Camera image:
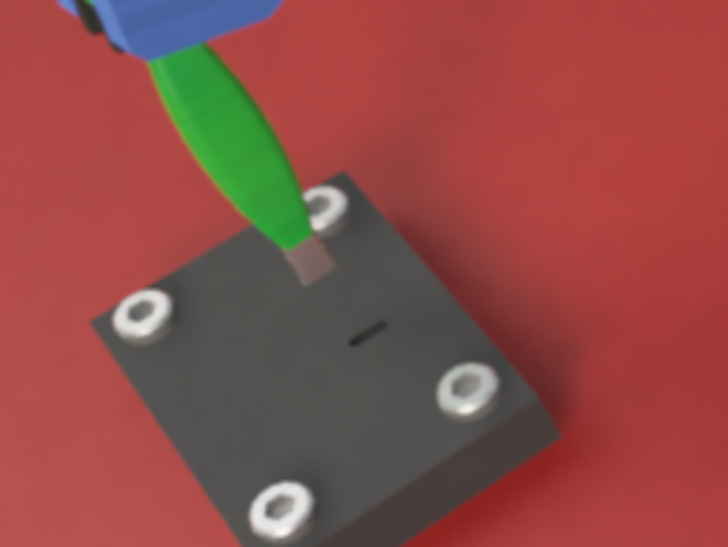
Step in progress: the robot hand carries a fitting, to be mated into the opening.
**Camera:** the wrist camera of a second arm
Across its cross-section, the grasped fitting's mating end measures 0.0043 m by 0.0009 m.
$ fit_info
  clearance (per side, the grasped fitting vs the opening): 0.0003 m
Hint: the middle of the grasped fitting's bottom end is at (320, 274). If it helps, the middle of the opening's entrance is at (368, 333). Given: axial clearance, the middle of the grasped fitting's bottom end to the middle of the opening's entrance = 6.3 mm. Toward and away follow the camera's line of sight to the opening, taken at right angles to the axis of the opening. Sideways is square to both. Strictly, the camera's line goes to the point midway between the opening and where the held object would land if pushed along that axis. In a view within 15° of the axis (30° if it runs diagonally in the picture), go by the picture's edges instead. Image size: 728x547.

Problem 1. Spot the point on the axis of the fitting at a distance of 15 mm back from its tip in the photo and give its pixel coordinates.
(254, 173)
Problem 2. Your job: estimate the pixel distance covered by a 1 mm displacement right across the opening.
9.1
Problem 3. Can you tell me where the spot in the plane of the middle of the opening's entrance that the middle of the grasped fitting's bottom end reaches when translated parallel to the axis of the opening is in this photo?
(343, 308)
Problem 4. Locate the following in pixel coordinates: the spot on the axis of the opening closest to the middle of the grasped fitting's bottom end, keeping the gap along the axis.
(345, 299)
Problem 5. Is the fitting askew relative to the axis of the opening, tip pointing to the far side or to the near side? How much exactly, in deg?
11.3° to the near side
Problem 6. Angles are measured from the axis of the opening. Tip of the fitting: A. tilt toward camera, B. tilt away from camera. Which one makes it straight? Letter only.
B
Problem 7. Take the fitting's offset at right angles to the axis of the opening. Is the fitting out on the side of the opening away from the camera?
Yes
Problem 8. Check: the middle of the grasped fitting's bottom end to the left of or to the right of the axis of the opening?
Left
